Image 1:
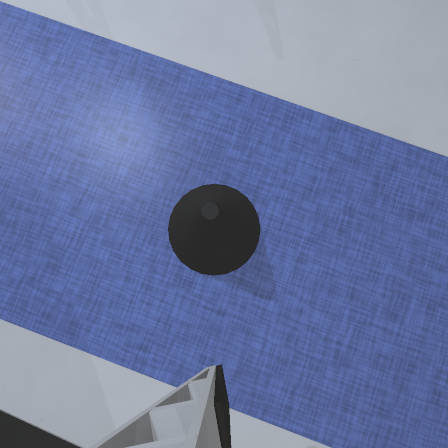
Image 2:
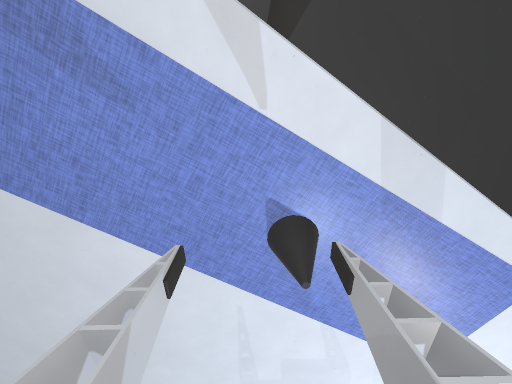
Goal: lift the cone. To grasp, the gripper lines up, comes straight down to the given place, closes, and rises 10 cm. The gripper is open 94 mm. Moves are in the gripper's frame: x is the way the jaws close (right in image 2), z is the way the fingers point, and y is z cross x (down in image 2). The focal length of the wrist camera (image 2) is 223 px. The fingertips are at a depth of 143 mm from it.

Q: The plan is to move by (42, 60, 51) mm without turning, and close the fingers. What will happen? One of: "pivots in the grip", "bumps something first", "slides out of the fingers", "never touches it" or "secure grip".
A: secure grip
